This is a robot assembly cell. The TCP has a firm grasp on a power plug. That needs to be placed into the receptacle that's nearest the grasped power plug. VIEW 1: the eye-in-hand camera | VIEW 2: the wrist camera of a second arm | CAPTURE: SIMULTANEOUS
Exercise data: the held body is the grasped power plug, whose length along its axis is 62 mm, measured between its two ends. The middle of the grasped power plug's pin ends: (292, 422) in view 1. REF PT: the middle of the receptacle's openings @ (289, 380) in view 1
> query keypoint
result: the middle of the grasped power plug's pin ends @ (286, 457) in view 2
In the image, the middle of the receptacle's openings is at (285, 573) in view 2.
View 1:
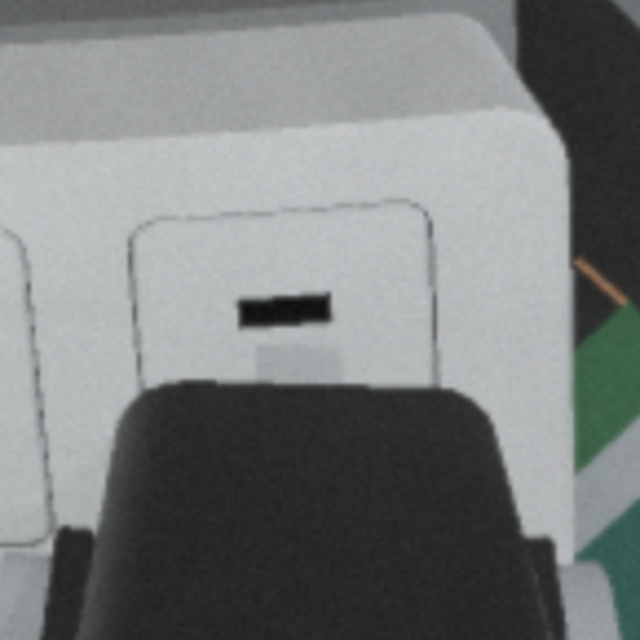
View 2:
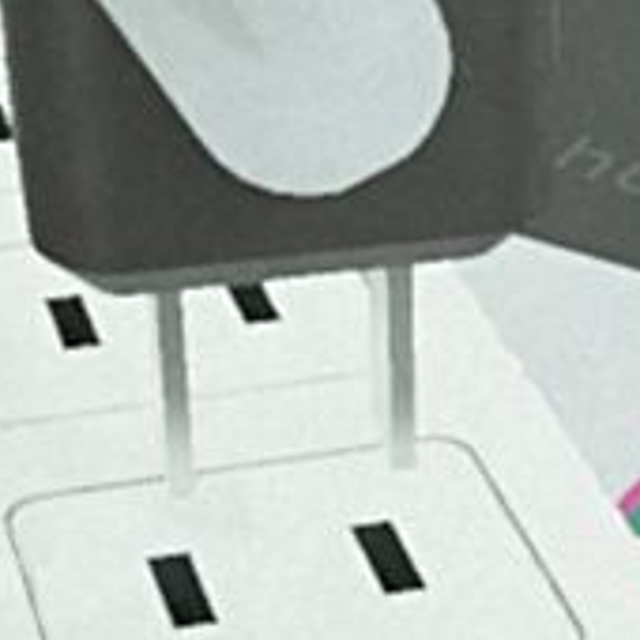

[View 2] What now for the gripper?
Tilt the power plug's back end 2° right, pivoting on its tip. Roll it 7° counterclockwise, as seen from its back end. Then guide it straight in.
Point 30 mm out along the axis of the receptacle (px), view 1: (302, 563)
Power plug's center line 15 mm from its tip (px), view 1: (295, 521)
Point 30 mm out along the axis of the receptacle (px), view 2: (285, 116)
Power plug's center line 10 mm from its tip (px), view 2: (278, 307)
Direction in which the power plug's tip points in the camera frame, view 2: [0.04, 0.86, 0.50]
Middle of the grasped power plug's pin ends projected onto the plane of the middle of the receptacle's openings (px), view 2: (286, 573)
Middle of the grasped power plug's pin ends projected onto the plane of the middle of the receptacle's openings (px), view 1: (289, 380)
